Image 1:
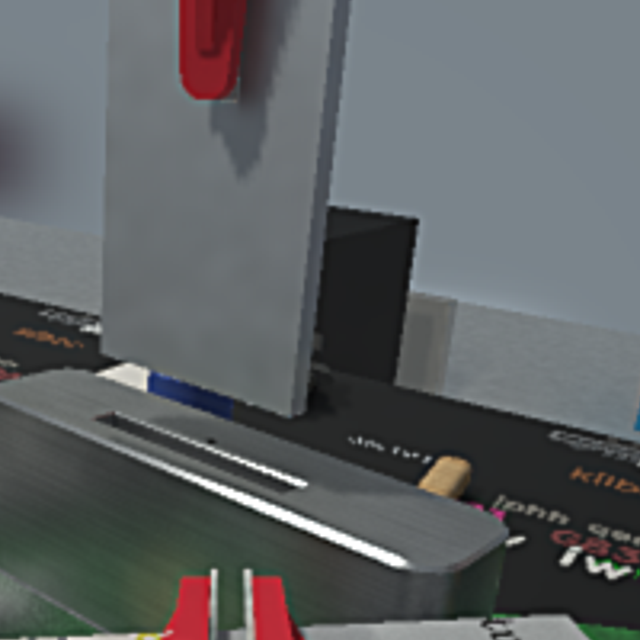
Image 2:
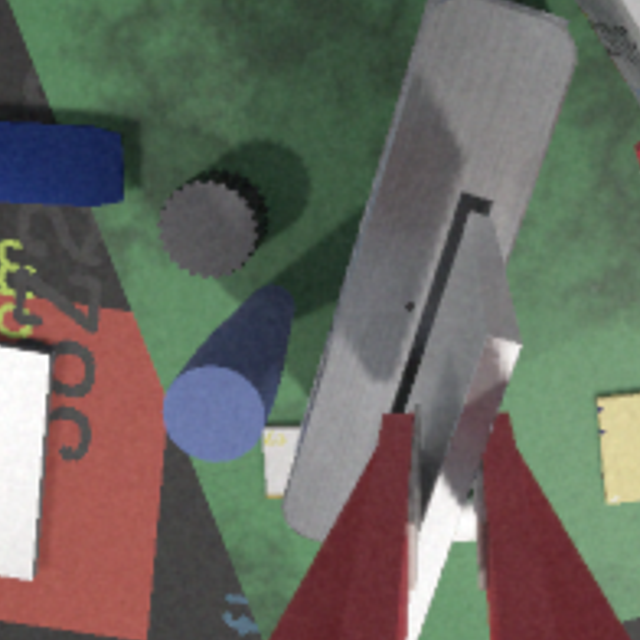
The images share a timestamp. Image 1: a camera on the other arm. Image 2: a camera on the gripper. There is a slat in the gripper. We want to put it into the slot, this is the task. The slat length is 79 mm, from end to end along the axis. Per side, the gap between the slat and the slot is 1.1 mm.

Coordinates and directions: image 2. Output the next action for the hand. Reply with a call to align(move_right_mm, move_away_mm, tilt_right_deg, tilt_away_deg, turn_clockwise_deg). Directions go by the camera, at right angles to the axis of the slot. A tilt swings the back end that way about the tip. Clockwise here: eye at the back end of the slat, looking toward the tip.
align(-0.7, 0.4, 0, 0, 0)

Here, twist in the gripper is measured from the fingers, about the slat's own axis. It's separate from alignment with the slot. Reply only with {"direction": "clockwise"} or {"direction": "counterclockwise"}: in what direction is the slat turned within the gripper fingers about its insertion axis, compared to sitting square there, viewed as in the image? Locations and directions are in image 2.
{"direction": "clockwise"}

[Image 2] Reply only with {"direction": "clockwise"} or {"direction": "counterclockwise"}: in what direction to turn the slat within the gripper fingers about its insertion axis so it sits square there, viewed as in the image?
{"direction": "counterclockwise"}

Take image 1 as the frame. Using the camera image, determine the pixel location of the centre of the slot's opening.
(191, 449)

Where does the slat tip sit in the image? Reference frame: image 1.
(195, 381)

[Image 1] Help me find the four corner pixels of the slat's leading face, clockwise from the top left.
(100, 353), (116, 350), (304, 413), (289, 418)

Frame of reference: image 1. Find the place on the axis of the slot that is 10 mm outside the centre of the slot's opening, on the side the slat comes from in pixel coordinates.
(193, 404)

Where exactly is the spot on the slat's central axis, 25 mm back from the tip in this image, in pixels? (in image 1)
(203, 260)

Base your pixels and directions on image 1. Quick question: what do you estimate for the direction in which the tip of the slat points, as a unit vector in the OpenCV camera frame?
[-0.07, 0.91, 0.40]

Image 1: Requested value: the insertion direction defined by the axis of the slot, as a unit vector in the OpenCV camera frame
[-0.06, 0.92, 0.40]

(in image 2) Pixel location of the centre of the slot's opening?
(438, 315)

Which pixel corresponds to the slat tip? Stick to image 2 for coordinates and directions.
(441, 335)

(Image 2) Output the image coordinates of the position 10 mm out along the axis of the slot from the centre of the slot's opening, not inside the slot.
(438, 328)

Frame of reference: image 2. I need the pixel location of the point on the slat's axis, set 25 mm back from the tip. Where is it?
(441, 377)

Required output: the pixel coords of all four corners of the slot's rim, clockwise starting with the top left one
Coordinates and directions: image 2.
(461, 192), (492, 201), (417, 429), (387, 421)

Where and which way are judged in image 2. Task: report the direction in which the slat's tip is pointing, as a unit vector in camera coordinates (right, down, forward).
[0.02, -0.29, 0.96]

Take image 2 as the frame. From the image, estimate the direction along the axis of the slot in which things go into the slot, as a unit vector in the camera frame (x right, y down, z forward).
[0.02, -0.29, 0.96]

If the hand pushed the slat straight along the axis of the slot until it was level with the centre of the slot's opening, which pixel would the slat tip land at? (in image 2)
(441, 313)

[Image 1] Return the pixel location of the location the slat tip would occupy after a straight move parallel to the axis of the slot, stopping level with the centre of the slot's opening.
(191, 450)

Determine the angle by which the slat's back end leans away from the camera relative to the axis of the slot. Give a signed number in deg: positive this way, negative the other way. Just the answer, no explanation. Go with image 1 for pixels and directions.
0
